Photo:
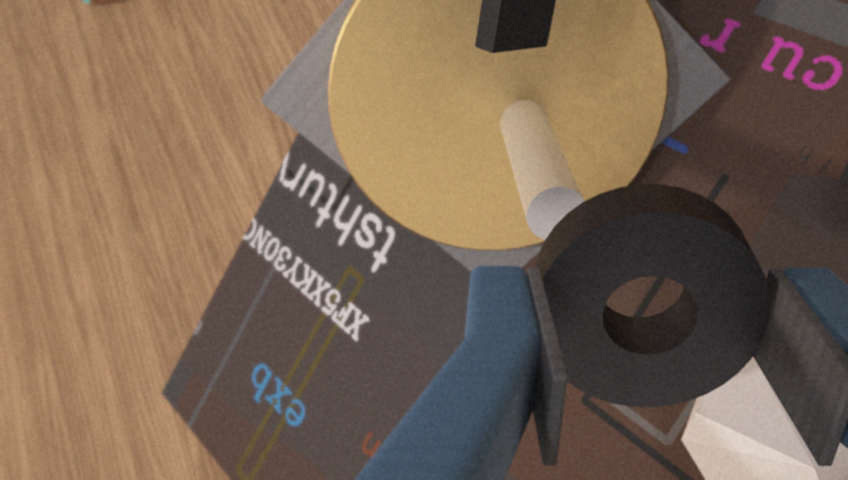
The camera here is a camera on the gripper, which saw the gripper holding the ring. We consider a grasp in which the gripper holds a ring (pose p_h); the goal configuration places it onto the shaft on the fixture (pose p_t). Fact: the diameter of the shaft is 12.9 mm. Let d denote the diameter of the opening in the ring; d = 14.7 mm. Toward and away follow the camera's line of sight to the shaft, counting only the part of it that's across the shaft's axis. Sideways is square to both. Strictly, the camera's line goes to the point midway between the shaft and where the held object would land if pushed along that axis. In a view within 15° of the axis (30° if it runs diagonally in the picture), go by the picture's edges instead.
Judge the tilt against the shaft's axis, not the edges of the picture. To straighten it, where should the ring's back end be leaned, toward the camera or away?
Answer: It should be leaned away from the camera.

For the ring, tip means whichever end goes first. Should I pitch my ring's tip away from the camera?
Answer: No.

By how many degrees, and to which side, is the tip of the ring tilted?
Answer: 6.2° to the right

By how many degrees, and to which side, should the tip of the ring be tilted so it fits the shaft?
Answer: 6.2° to the left

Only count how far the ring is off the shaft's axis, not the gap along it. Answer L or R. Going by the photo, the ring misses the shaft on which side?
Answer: R
